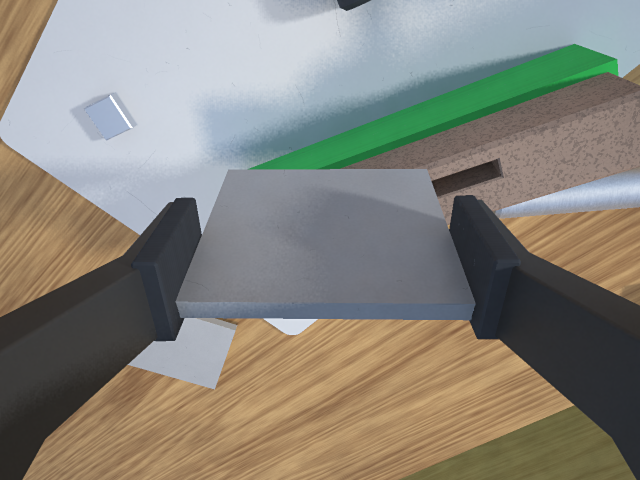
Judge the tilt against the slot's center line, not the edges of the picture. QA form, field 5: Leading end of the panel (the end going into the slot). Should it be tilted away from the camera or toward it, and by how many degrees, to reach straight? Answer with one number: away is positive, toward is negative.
5°

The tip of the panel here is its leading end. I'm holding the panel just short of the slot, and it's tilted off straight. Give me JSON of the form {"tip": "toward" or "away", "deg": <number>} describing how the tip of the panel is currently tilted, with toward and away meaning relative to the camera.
{"tip": "toward", "deg": 5}

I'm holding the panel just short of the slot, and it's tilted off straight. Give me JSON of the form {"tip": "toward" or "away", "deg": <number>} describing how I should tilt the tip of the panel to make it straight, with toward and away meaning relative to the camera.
{"tip": "away", "deg": 5}

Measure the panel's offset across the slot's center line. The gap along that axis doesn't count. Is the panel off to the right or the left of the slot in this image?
The left

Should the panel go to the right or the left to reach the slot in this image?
The right

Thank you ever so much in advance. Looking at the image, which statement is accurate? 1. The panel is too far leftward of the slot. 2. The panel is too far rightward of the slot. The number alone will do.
1

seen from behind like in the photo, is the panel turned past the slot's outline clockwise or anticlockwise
clockwise

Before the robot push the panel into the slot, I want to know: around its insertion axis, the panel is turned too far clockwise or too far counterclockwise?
Too far clockwise

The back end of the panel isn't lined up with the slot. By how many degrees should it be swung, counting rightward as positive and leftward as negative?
-2°

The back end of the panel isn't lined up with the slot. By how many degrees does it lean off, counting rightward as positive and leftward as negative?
+2°

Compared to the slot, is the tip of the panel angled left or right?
Left.

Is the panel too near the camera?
Yes

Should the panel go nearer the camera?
No

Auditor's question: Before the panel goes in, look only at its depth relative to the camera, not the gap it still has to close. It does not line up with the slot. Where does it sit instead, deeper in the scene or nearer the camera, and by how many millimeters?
Nearer the camera, 15.5 mm
